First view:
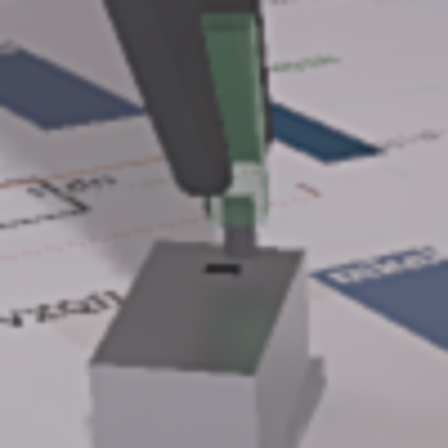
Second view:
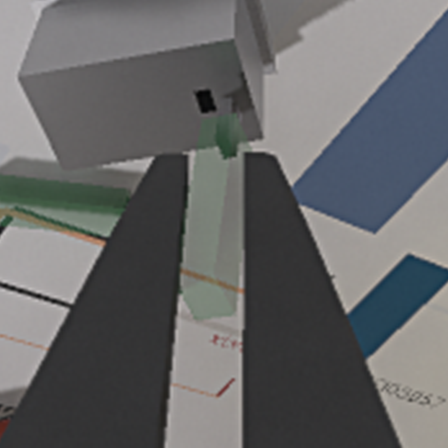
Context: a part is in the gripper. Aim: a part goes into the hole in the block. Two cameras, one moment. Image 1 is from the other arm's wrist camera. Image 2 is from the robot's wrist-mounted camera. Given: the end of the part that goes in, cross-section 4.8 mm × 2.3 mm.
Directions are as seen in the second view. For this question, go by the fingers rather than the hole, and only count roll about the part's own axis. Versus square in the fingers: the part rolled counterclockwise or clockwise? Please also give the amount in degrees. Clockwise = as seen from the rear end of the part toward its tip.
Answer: Unclear from this view: somewhere between 13° counterclockwise and 44° counterclockwise. A closer look or another angle would help.
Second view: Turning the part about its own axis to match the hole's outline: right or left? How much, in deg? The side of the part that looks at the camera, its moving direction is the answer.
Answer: Can't tell exactly from this view: somewhere between 16° left and 14° right. A closer look or another angle would help.
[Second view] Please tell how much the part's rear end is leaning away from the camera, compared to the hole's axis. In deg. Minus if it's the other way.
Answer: 0
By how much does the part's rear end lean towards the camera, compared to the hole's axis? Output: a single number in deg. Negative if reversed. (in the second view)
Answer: 0
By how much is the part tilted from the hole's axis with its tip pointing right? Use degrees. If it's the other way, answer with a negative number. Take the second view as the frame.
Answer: +4
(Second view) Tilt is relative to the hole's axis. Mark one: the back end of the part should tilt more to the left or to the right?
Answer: right
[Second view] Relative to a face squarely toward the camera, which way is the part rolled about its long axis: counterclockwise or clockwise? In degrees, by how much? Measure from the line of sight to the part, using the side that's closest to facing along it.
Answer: Hard to tell from this view: somewhere between 4° counterclockwise and 35° counterclockwise. I'd look again from closer, or from another side.
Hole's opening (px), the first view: [223, 269]
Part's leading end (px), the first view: [242, 255]
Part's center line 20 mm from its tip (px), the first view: [231, 138]
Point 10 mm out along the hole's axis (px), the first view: [219, 209]
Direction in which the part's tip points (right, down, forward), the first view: [0.02, 0.79, 0.62]
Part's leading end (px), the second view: [231, 106]
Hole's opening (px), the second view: [205, 101]
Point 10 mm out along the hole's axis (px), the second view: [202, 142]
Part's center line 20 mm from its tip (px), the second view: [219, 194]
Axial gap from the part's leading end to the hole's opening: 0.2 mm
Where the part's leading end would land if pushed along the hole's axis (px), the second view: [231, 105]
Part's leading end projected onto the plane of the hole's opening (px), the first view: [242, 257]
